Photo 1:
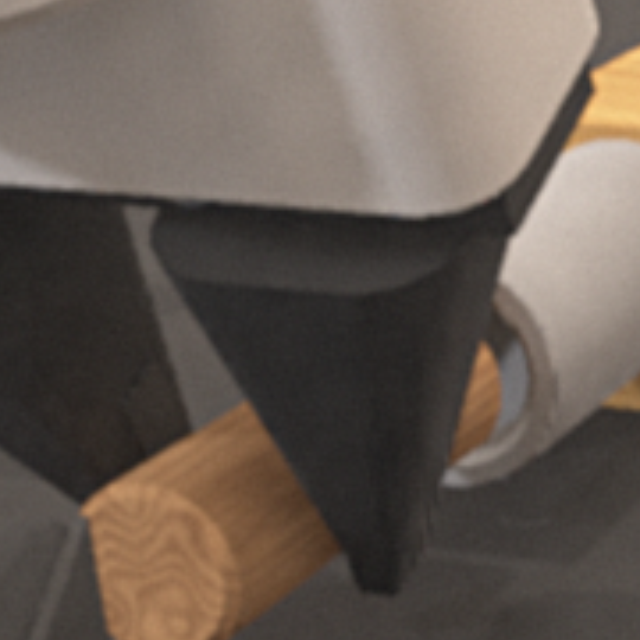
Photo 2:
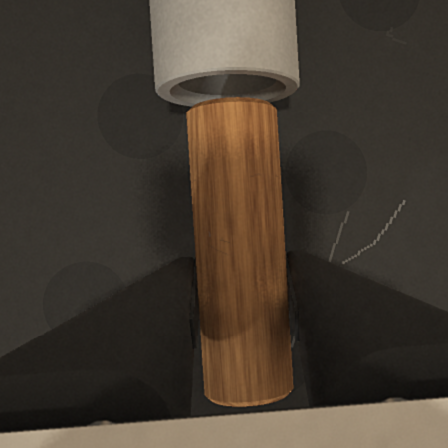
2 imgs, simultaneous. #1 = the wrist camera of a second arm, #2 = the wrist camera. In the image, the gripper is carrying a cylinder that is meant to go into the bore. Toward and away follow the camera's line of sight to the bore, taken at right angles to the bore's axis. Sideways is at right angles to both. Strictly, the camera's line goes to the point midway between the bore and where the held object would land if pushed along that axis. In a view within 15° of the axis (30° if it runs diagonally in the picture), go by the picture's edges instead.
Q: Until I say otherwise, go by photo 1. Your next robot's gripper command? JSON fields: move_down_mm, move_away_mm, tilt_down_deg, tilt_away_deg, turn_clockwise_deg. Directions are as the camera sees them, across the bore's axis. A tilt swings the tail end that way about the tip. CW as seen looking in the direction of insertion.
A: {"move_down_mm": -0.3, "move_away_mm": 0.3, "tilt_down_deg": 0, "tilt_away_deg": 0, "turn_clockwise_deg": 0}
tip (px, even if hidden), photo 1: (433, 380)
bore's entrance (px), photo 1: (442, 370)
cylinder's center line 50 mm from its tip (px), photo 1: (201, 540)
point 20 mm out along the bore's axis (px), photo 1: (360, 427)
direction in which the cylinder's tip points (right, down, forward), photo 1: [0.32, -0.36, 0.88]
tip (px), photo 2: (231, 107)
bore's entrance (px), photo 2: (228, 90)
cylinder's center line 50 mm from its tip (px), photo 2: (246, 349)
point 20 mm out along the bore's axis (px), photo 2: (234, 188)
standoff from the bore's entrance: 3.3 mm
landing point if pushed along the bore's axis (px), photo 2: (230, 90)
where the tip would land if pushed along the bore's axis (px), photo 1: (446, 371)
